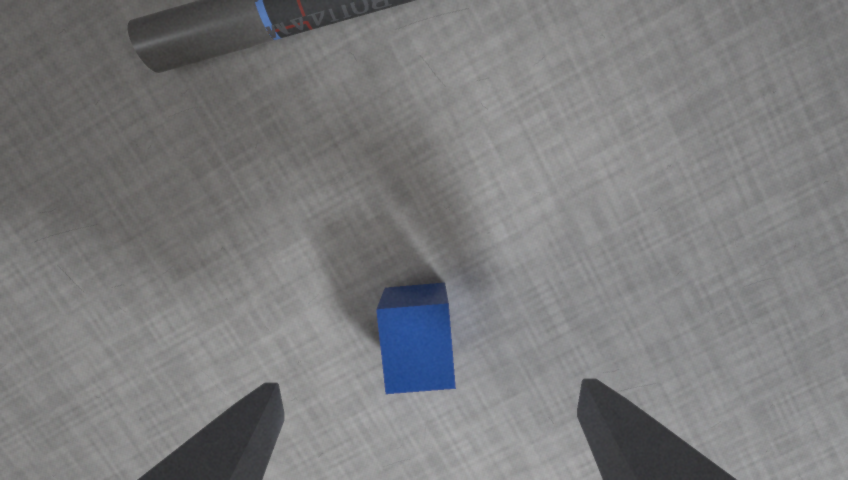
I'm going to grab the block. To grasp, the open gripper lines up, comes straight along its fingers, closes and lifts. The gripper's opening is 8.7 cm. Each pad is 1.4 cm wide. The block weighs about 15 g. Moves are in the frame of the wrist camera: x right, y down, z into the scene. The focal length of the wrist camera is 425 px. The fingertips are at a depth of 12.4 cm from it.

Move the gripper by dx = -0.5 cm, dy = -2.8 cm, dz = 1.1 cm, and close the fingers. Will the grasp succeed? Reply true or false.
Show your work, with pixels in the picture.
Open fingertips: (277, 298) and (550, 294)
Their height above the table: 2.1 cm
Way in: clear.
The fingers overlap it by 0.8 cm from their tips.
Width at the pads: 2.2 cm
Once gripped, the pads press on it head-on.
Weight: about 15 g
Center of mass: (417, 334)
The pads can hold that.
Answer: true
